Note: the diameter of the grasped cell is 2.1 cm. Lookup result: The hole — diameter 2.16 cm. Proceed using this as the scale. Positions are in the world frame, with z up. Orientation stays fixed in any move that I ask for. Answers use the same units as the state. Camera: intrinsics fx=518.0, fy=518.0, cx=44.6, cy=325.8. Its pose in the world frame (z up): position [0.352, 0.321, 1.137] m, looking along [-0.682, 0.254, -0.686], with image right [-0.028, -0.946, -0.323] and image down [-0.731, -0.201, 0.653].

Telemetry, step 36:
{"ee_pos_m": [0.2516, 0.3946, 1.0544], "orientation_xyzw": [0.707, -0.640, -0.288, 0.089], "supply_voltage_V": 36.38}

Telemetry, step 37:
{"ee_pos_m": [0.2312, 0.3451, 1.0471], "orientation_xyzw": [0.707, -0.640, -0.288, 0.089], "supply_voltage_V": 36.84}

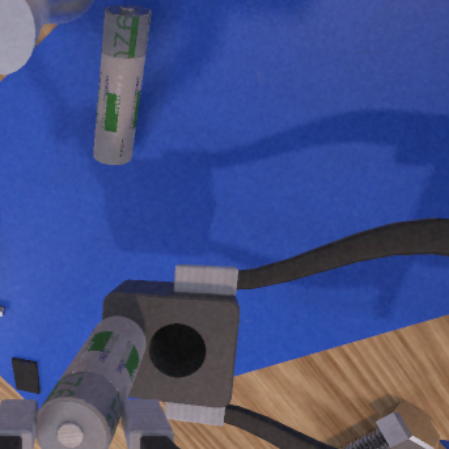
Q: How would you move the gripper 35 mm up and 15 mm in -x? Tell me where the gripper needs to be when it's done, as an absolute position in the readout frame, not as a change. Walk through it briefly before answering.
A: Now at [0.2312, 0.3451, 1.0471]
Move by [-0.0150, 0.0000, 0.0350]
x: 0.2312 - 0.0150 = 0.2162
y: 0.3451 + 0.0000 = 0.3451
z: 1.0471 + 0.0350 = 1.0821
=> [0.2162, 0.3451, 1.0821]
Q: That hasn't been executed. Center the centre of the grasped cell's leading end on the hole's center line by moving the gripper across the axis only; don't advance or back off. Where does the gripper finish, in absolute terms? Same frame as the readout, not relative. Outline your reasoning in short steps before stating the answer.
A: Now at [0.2312, 0.3451, 1.0471]
Move by [-0.0007, -0.0219, 0.0004]
x: 0.2312 - 0.0007 = 0.2305
y: 0.3451 - 0.0219 = 0.3232
z: 1.0471 + 0.0004 = 1.0475
=> [0.2305, 0.3232, 1.0475]
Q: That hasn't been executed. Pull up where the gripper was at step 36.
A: [0.2516, 0.3946, 1.0544]
